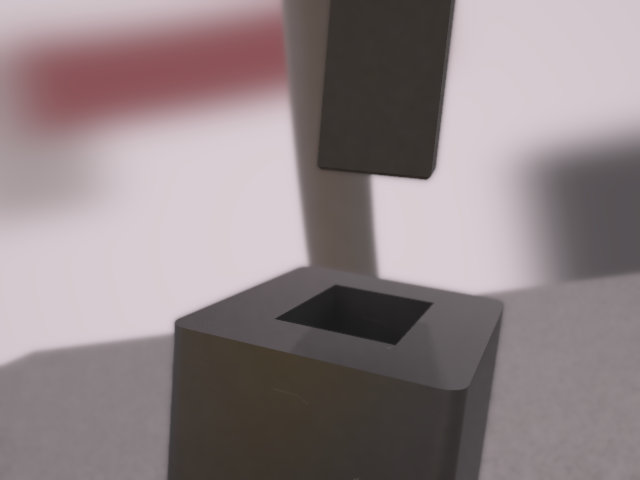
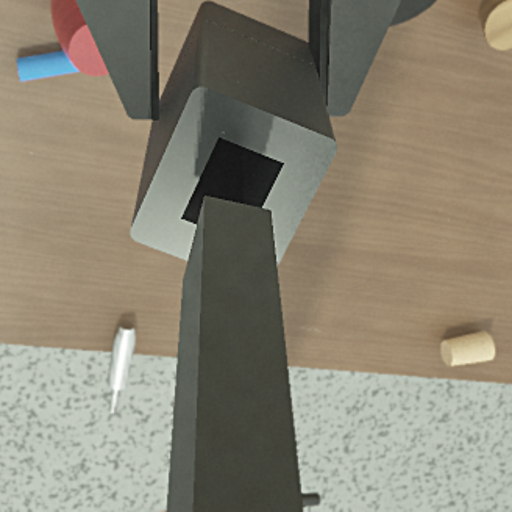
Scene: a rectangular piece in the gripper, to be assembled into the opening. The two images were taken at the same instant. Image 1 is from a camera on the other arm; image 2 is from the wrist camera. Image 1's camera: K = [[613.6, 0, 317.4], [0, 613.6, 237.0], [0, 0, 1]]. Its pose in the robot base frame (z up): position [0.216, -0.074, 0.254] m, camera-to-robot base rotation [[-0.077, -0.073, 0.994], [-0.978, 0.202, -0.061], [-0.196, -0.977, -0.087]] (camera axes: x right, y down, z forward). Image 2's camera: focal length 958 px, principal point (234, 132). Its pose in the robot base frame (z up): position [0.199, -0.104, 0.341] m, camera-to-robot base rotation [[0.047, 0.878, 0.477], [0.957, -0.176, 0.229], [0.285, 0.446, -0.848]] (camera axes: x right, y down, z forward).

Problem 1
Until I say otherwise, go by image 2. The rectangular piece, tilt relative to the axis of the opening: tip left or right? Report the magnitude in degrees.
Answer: 0 deg

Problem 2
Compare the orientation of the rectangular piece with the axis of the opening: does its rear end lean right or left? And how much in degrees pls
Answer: 0 deg

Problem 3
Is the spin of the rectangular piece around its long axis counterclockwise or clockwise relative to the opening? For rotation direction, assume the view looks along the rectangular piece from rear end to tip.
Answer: counterclockwise

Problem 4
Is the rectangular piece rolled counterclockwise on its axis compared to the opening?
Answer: yes

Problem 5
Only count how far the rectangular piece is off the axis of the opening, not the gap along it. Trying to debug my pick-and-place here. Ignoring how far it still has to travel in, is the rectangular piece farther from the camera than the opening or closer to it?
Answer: Farther
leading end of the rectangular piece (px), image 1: (382, 170)
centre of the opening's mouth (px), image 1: (360, 310)
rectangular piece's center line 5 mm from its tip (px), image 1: (388, 101)
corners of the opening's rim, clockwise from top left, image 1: (274, 319), (335, 284), (434, 302), (395, 345)
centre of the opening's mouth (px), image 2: (231, 191)
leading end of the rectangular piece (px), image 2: (226, 244)
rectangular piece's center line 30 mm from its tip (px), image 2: (228, 415)
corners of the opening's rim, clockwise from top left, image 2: (218, 137), (284, 163), (244, 242), (180, 218)
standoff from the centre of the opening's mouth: 10.4 mm
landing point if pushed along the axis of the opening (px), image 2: (226, 202)
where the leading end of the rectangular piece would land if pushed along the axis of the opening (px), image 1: (367, 304)

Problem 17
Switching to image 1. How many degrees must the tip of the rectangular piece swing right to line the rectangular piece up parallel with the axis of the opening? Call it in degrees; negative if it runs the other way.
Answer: 0
